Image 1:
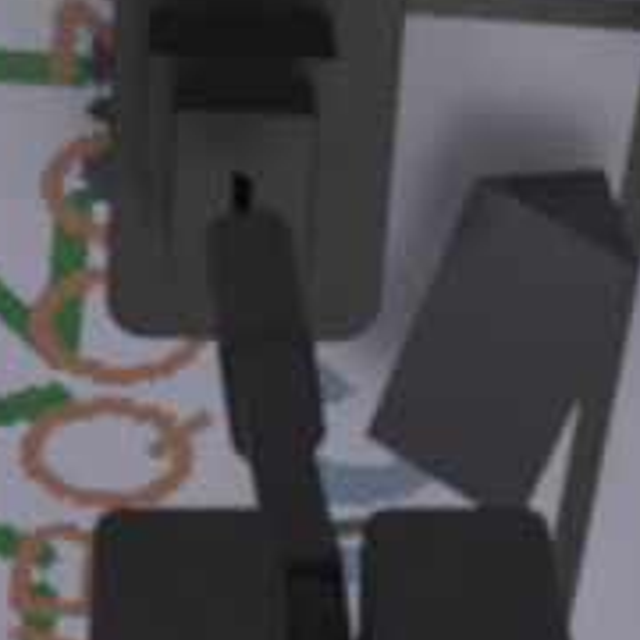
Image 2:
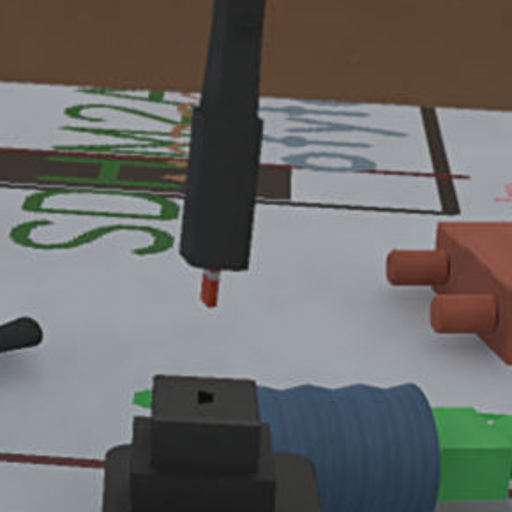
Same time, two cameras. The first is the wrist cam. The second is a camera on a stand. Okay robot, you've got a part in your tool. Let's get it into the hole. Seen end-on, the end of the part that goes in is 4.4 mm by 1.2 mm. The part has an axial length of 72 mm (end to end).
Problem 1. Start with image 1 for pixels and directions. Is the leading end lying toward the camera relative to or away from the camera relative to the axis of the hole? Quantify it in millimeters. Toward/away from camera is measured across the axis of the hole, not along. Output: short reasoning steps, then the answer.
Image 1: leading end at [246, 237], hole at [242, 197]
Image 2: leading end at [208, 304], hole at [205, 397]
Let g be the gap along the axis, d the offset away from image 1's camera, and s the offset to the right in image 1
s ≈ 0.1 mm
In image 1 it looks 3.1 mm out along the axis: 0.55 g + 0.84 d = 3.1
In image 2 it looks 10.4 mm out along the axis: 0.95 g - 0.31 d + 0.05 s = 10.4
Solving: g = 10.0 mm, d = -2.9 mm
Final answer: 2.9 mm toward

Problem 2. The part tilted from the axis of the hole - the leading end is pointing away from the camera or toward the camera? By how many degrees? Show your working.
If it were straight, the part would be seen about 34° from end-on
It's seen about 31° from end-on
Its back end leans 34 - 31 = 3° toward the camera, so its leading end points away from the camera
Final answer: 3 degrees away

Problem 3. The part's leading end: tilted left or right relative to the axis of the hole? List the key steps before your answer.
Leading end at [246, 237]
30 mm back along its center line: [285, 474]
If it were straight, that would be at [266, 500]
The difference has a component of 21.1 px right
At about 15.32 px/mm, that's 21.1 / 15.32 = 1.4 mm
Its back end leans asin(1.4 / 30) = 3° that way, so its leading end points left
Final answer: left

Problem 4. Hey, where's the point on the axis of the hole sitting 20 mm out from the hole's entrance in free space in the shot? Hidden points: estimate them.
[253, 347]

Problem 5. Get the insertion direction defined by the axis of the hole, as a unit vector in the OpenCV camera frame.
[-0.02, -0.38, 0.92]

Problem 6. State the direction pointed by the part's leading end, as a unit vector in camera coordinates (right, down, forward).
[-0.06, -0.32, 0.95]

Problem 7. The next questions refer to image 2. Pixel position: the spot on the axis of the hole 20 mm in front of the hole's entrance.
[216, 224]

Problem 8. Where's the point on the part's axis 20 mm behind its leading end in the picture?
[226, 127]

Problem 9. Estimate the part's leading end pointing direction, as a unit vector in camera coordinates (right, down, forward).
[-0.08, 0.96, 0.25]

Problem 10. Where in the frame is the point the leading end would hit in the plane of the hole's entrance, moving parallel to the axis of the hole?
[203, 388]

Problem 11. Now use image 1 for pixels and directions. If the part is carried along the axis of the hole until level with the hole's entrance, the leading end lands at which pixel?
[241, 167]

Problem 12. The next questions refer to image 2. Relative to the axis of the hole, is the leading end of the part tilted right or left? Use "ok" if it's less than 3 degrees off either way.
ok

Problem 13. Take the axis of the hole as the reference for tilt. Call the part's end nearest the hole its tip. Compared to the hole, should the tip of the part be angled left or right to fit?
Right.
